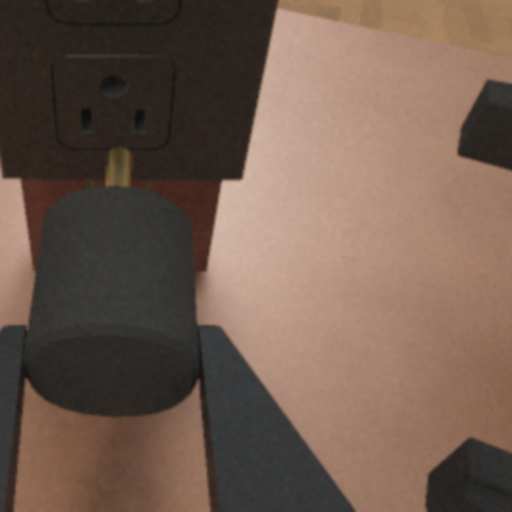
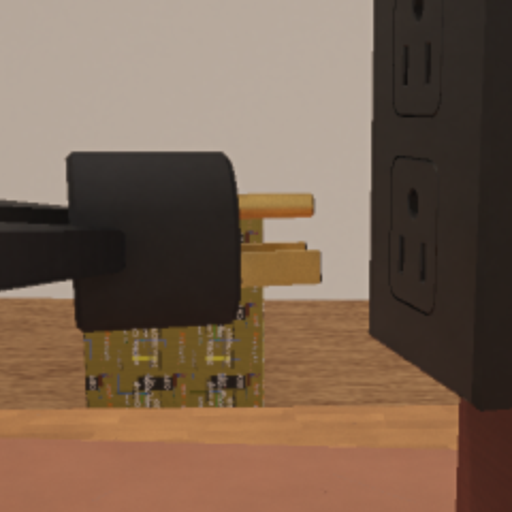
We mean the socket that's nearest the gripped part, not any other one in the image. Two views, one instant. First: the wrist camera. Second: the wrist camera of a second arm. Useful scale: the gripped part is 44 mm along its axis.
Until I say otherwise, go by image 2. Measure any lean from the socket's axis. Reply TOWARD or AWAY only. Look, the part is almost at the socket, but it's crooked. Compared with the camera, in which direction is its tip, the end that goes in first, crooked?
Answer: TOWARD
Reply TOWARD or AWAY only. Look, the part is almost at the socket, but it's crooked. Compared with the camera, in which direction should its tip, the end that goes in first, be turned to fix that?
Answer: AWAY
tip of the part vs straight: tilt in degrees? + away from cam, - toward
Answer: -2°
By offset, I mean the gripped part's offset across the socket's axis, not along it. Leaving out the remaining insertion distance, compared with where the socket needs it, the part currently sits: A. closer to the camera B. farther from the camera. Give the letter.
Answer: A
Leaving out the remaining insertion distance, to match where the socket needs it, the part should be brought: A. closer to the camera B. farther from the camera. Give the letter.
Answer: B
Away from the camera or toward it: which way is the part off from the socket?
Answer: toward
